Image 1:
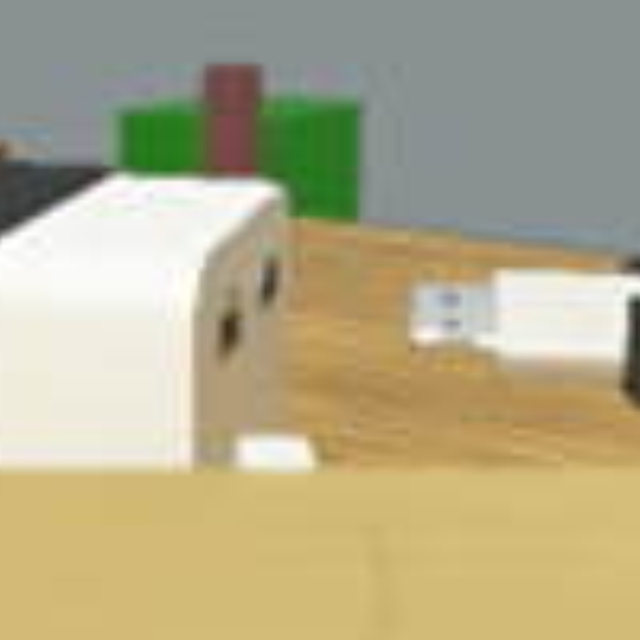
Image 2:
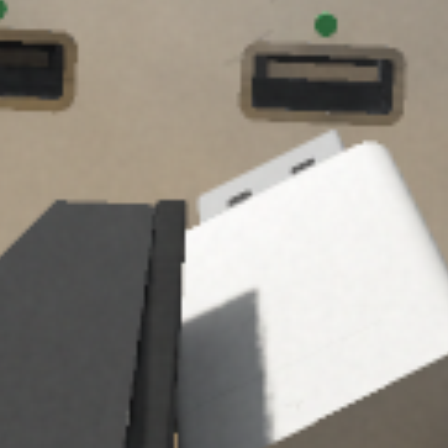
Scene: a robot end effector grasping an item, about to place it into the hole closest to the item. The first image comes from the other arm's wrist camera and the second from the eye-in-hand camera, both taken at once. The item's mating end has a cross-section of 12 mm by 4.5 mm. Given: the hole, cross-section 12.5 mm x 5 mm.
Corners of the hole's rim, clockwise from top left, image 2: (253, 52), (394, 59), (391, 114), (250, 108)
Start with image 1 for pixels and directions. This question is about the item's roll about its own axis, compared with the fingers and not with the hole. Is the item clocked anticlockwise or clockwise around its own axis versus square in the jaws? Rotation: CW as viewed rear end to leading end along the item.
Anticlockwise
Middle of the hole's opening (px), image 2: (322, 83)
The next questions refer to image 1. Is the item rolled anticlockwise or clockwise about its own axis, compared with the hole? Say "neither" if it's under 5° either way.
Anticlockwise
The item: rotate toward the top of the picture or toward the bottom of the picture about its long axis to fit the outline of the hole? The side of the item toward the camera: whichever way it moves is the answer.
Up
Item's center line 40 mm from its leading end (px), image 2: (330, 378)
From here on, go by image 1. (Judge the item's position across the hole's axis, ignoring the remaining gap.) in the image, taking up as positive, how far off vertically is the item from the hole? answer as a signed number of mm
-4.3 mm
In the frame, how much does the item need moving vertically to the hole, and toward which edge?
4.3 mm, toward the top edge
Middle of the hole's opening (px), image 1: (269, 282)
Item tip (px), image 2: (278, 188)
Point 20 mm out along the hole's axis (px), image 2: (334, 140)
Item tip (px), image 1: (412, 320)
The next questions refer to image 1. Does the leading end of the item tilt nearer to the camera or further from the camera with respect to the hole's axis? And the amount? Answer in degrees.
Nearer, 3°
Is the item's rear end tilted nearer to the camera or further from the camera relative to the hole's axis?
Further
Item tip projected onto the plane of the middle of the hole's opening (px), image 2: (272, 118)
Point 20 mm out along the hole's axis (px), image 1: (399, 290)
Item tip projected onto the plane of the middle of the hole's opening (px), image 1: (263, 310)
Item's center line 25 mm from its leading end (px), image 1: (583, 328)
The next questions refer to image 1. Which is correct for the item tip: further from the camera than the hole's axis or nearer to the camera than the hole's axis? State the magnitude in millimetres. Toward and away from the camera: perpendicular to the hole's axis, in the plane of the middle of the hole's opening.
Nearer, 3.4 mm
